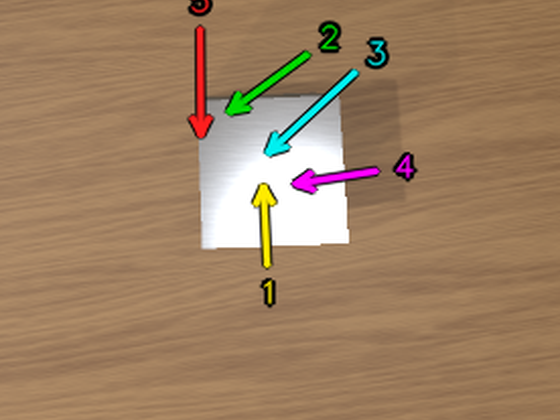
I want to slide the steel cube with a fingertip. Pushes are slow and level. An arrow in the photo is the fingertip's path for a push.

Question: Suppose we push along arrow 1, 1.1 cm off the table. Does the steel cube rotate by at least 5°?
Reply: No.
